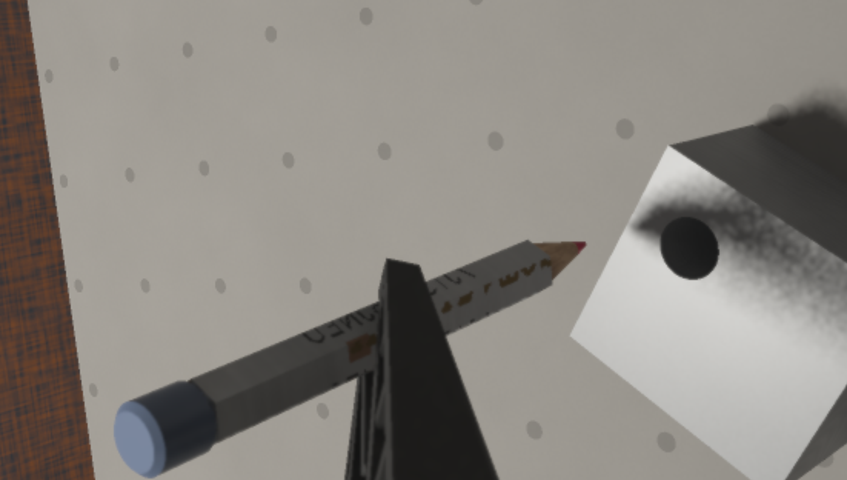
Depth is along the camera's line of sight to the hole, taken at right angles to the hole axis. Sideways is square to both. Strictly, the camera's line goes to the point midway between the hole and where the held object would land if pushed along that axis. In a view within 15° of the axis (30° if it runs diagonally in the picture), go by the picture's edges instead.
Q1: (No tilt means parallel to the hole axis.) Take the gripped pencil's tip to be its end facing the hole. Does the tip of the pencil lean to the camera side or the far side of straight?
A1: It leans to the camera side, by 3°.

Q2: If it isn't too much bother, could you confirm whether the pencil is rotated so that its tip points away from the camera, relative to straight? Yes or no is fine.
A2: No

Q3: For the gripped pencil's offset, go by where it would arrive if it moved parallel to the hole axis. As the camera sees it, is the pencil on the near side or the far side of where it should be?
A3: the far side

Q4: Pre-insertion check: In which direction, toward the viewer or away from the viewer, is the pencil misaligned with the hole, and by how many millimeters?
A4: Away from the viewer, 14 mm

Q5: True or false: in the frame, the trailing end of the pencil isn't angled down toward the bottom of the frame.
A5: False

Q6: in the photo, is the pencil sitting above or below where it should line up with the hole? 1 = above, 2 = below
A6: 1

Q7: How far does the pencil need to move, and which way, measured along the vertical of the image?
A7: 7 mm toward the bottom
